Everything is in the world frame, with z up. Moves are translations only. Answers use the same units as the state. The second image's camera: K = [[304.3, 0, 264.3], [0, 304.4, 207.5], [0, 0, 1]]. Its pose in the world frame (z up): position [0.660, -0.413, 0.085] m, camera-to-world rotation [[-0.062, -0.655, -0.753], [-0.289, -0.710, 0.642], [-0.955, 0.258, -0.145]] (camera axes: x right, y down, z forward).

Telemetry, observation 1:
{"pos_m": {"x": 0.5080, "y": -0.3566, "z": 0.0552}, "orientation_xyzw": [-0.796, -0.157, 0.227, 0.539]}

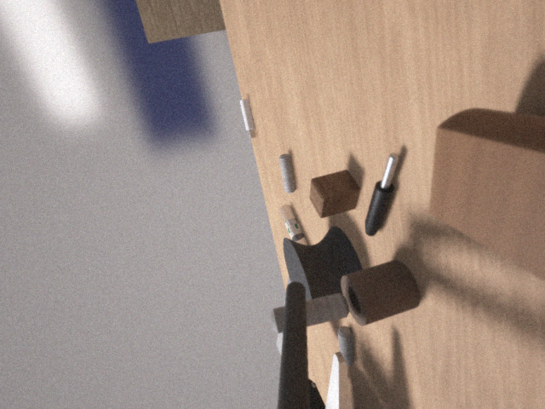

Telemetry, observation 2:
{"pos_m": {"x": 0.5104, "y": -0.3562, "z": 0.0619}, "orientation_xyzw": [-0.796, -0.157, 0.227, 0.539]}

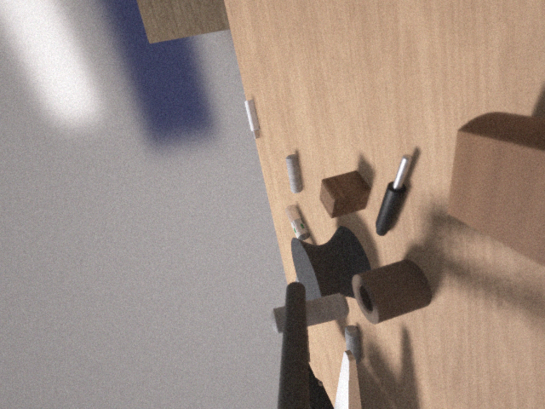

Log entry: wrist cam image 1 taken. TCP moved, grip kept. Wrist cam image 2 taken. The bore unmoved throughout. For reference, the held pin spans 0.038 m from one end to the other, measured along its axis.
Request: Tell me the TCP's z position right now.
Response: 0.0619
